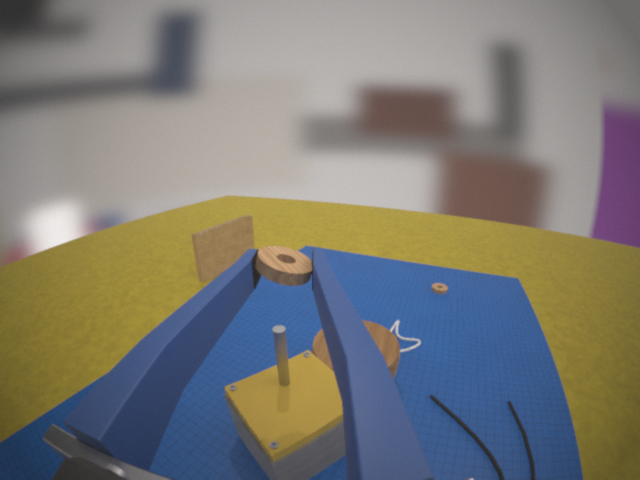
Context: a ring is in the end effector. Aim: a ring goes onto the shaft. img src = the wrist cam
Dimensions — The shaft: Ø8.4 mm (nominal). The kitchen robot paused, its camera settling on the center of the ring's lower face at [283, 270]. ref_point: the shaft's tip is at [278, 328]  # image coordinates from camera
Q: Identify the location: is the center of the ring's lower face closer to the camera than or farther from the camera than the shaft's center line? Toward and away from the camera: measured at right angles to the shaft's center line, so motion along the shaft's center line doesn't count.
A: closer
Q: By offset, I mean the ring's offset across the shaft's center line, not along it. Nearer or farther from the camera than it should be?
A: nearer
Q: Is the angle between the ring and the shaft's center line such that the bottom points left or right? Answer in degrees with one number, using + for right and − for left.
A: -16
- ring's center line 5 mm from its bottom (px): [285, 262]
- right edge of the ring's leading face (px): [310, 275]
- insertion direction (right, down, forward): [0.00, 0.95, 0.31]
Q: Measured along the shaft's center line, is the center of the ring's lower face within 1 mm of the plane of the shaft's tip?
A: no
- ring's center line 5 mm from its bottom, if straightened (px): [282, 262]
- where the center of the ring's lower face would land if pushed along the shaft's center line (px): [287, 338]
